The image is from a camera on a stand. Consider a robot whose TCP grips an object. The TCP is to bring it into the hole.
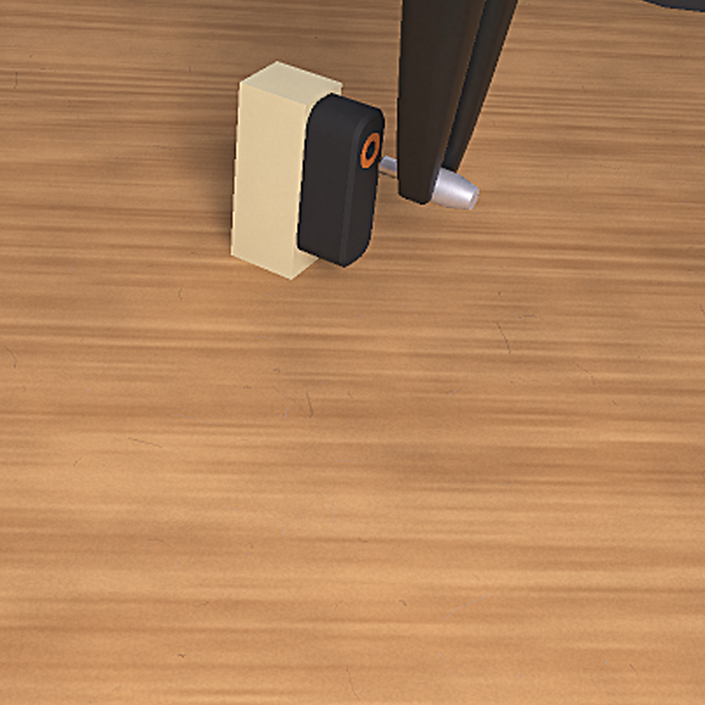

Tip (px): (380, 163)
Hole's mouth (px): (370, 150)
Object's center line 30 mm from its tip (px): (470, 197)
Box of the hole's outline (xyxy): [365, 140, 375, 160]
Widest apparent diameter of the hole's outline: 20 px
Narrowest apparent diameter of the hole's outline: 8 px
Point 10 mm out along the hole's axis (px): (399, 160)
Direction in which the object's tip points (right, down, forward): [-0.86, -0.38, 0.34]
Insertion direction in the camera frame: [-0.84, -0.36, 0.40]
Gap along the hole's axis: 4 mm
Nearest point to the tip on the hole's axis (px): (381, 154)
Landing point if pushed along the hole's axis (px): (369, 159)
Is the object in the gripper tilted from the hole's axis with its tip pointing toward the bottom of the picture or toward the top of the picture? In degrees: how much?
Up, 1 degree
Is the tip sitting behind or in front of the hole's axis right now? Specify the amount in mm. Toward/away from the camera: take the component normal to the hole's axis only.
Behind, 2 mm
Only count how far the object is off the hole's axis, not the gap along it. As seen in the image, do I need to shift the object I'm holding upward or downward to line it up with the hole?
upward
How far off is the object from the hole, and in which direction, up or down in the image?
3 mm down
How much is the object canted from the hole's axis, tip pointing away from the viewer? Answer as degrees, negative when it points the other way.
-3
